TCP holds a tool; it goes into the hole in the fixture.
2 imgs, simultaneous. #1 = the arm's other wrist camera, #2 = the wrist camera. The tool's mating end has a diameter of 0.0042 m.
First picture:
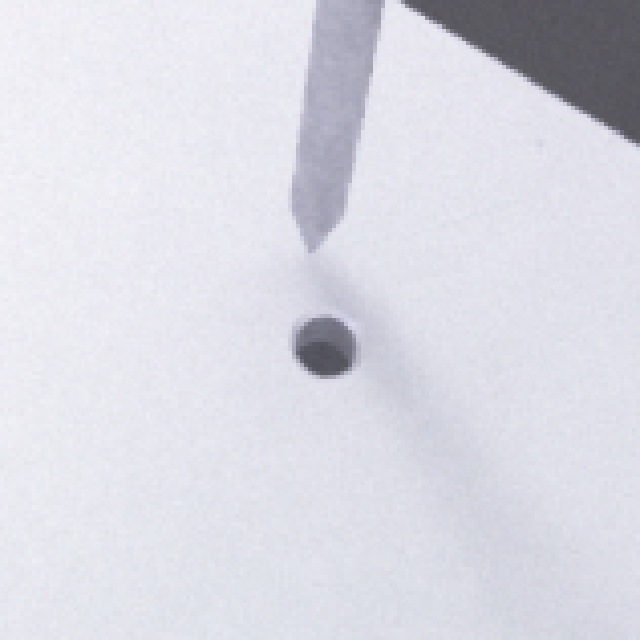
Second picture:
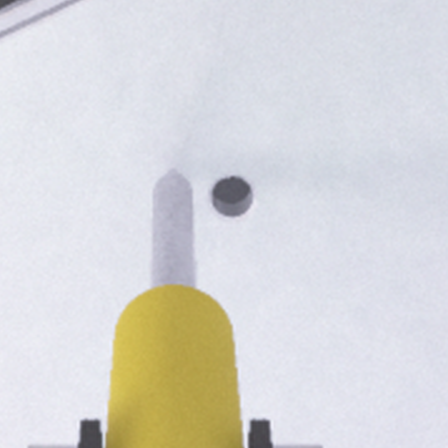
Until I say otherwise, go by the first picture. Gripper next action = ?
Move the tool 2.5 mm right and 6.9 mm towards the camera. Then slide it straight in.
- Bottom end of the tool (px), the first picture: (310, 248)
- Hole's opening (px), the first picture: (327, 343)
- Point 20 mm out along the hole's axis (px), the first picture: (356, 196)
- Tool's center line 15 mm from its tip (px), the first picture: (328, 135)
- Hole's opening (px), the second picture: (232, 198)
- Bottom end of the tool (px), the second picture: (172, 171)
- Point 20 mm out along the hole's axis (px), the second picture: (240, 275)
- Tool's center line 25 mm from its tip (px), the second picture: (173, 269)
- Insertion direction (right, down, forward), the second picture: [0.00, -0.22, 0.98]
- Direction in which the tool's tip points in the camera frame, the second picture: [0.00, -0.23, 0.97]
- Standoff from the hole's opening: 0.2 mm
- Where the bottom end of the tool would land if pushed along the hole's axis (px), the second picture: (172, 170)
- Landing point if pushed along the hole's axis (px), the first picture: (310, 249)
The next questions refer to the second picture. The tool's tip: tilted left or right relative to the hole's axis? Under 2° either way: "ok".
ok
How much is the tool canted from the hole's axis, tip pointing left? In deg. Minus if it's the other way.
0.2
